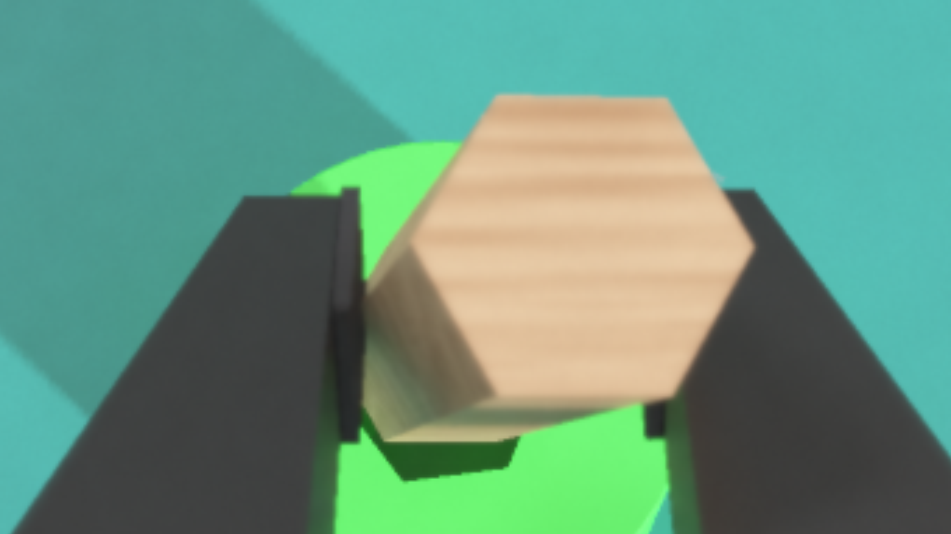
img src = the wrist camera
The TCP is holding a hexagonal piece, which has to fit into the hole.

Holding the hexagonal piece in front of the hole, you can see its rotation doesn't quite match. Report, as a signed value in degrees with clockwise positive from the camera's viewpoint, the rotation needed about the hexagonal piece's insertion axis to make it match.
-7 degrees
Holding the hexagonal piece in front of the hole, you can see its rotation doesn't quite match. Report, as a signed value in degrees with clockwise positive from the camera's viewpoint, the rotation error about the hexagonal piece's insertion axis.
+7 degrees
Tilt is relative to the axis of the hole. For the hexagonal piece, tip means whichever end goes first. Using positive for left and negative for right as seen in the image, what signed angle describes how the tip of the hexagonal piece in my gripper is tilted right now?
7°
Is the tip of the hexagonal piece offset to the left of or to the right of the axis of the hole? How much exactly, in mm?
0.0 mm
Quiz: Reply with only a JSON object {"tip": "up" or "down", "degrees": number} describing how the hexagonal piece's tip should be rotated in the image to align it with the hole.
{"tip": "down", "degrees": 8}
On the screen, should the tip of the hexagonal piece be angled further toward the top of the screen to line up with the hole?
No
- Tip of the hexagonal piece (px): [440, 344]
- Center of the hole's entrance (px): [443, 385]
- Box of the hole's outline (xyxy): [345, 293, 542, 480]
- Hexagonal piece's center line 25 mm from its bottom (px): [473, 321]
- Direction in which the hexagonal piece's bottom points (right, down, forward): [-0.12, 0.18, 0.98]
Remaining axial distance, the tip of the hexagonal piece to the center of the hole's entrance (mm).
Hard to tell from nearly end-on: about 9 to 33 mm. A look from the side would help.
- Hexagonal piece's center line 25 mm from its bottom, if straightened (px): [433, 275]
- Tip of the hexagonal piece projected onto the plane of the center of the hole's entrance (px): [443, 385]
